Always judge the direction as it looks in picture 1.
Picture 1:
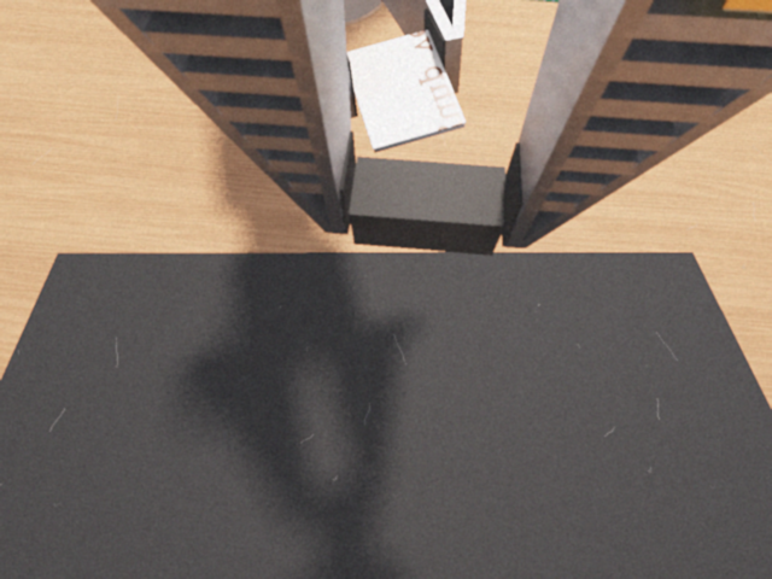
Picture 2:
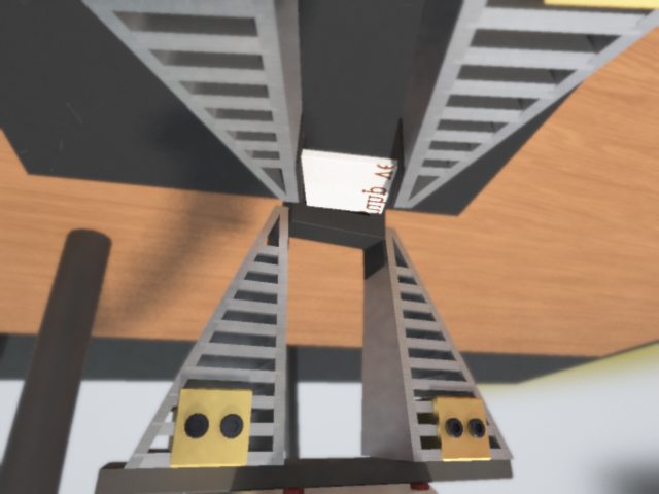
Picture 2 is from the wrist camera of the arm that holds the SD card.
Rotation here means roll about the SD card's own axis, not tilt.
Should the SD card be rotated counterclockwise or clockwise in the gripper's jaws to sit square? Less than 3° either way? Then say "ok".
clockwise
